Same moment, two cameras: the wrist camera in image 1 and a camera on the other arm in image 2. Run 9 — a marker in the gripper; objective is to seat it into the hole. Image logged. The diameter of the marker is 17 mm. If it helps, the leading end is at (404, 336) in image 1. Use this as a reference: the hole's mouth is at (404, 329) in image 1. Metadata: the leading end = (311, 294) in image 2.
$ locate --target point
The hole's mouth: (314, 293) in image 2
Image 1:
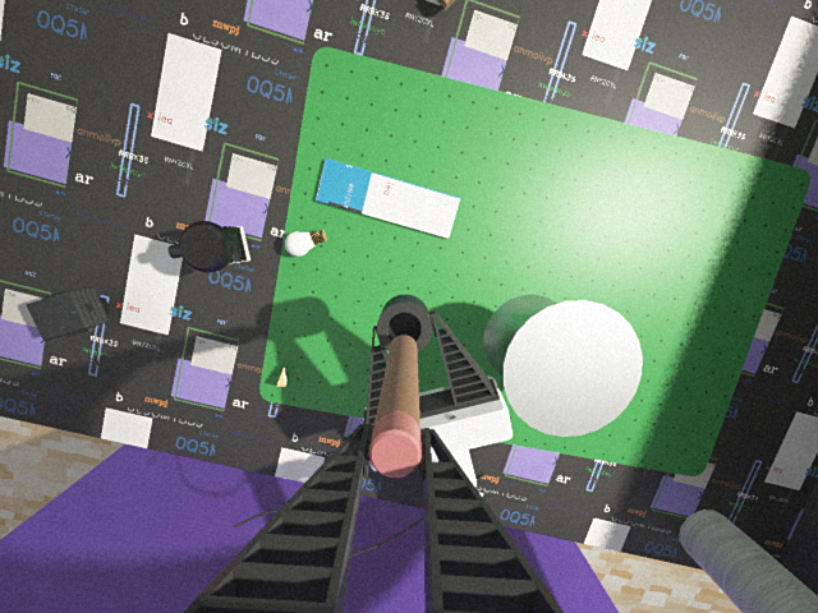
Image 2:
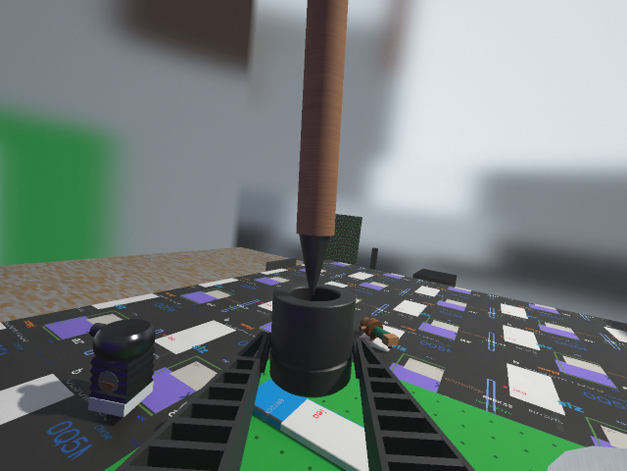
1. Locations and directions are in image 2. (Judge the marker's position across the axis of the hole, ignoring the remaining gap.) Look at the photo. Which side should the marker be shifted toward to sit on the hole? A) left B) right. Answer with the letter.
B

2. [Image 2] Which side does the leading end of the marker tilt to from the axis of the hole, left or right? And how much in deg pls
0 degrees

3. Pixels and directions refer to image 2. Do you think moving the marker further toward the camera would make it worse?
Yes

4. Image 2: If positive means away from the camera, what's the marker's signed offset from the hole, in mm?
-5.0 mm
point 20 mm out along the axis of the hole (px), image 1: (403, 336)
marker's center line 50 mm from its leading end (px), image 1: (402, 359)
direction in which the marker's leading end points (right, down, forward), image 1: [0.01, -0.18, 0.98]
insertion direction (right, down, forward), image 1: [0.01, -0.18, 0.98]
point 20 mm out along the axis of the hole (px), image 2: (316, 250)
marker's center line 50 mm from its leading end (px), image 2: (317, 182)
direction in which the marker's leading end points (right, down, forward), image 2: [-0.05, 0.99, 0.09]
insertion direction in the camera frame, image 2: [-0.05, 0.99, 0.09]
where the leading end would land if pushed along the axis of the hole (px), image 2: (311, 296)
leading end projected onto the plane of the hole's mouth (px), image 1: (404, 336)

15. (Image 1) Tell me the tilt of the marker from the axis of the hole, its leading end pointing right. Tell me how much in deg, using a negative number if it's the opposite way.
0
